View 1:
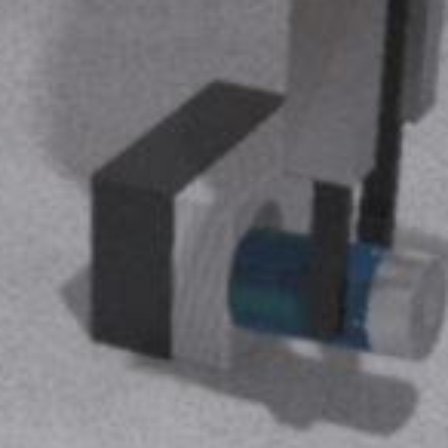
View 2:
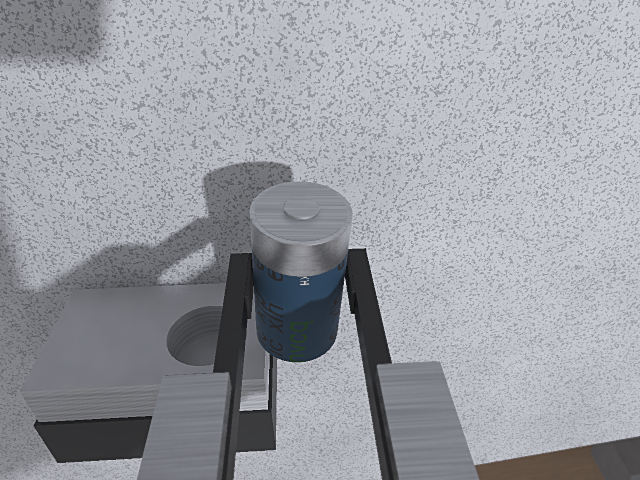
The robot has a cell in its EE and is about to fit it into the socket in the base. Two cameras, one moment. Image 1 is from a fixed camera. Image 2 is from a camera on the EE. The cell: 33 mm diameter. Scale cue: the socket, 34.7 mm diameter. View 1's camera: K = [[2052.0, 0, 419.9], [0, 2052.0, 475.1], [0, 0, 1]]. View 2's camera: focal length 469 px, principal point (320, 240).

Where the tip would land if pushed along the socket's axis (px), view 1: (214, 269)
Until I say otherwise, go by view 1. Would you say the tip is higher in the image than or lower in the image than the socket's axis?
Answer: Lower
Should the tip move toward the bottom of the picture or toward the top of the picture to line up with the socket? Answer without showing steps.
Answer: Up
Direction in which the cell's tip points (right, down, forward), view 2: [-0.06, 0.75, 0.66]
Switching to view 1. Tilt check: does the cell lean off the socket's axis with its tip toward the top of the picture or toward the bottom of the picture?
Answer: Down
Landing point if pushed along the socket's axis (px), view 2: (298, 347)
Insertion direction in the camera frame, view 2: [0.00, 0.80, 0.60]
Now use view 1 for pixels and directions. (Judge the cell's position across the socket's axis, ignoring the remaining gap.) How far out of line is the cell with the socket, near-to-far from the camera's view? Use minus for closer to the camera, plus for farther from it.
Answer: -39.5 mm
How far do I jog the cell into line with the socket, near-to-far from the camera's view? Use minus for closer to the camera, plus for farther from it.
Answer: +39.5 mm
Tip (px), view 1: (249, 277)
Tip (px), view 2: (297, 328)
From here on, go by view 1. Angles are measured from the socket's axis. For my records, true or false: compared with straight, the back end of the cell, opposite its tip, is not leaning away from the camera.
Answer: True
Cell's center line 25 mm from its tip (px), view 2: (298, 286)
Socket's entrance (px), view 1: (262, 250)
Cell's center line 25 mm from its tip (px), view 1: (321, 290)
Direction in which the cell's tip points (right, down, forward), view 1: [-0.92, -0.19, 0.33]
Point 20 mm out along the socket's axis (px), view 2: (200, 300)
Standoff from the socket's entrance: 12.0 mm
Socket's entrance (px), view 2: (207, 333)
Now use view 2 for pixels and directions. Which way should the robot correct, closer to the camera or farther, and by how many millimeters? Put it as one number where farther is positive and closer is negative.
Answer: +16.3 mm
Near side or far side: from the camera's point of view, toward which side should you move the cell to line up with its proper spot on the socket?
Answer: Far side
